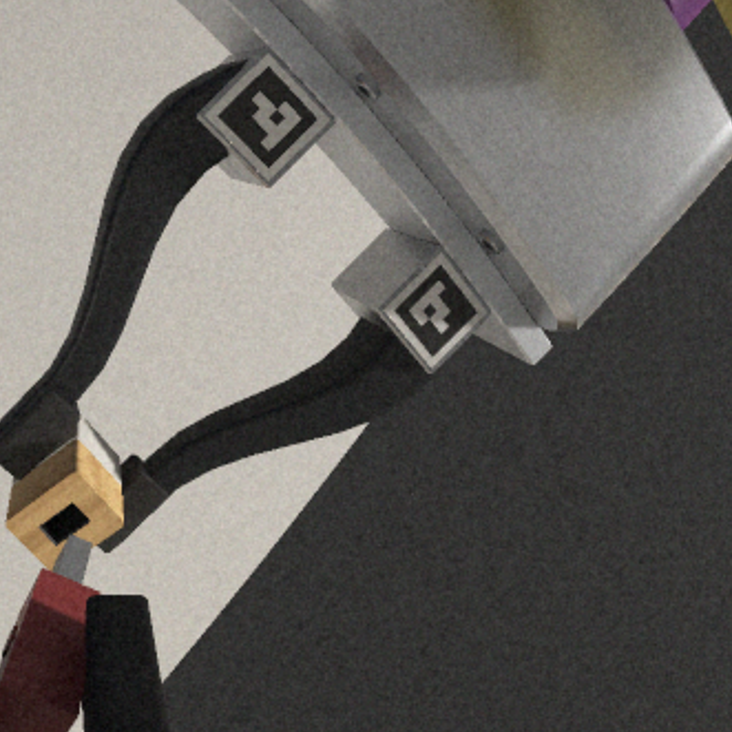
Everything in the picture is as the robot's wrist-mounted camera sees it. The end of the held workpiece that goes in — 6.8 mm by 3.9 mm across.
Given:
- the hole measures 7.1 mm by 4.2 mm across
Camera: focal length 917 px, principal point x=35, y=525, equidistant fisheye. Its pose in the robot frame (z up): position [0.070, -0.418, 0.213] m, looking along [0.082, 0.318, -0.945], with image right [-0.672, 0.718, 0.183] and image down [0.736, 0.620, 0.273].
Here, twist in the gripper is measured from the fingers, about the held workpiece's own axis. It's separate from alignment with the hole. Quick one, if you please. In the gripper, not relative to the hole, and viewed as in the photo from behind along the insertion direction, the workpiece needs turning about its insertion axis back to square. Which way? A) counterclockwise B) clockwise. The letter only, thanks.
A

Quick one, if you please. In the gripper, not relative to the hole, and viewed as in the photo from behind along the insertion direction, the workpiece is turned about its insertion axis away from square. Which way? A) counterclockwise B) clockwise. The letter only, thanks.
B

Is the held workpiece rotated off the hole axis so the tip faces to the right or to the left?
Right

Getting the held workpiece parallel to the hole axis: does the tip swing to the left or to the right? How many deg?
8.6° left

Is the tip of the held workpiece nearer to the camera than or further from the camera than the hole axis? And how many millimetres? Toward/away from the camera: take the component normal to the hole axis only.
1.5 mm nearer

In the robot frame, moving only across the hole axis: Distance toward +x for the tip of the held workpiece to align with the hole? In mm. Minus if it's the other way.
2.1

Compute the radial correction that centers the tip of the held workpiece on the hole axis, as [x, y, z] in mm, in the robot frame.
[2.1, -0.3, -0.8]

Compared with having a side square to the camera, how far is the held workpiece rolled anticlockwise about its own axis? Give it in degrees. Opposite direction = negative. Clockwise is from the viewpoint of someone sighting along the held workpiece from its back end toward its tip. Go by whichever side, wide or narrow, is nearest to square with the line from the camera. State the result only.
-9.5

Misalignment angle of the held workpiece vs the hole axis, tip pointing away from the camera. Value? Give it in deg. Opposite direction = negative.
-6.8

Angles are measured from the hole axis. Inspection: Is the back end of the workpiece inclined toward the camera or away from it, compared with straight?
The back end is inclined 6.8° away from the camera.

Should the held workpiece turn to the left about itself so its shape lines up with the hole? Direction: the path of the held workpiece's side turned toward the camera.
No

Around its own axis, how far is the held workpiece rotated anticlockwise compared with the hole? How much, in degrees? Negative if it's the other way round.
27.9

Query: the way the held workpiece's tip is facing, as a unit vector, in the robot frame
[-0.51, 0.03, -0.86]

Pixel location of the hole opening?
x=64, y=524

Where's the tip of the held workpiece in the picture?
x=73, y=552

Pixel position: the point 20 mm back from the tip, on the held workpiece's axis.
x=49, y=638

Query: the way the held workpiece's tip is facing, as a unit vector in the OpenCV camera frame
[0.21, -0.59, 0.78]

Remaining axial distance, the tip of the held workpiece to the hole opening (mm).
11.2 mm

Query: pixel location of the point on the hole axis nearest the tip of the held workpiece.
x=62, y=559

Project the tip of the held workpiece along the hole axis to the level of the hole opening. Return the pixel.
x=74, y=517
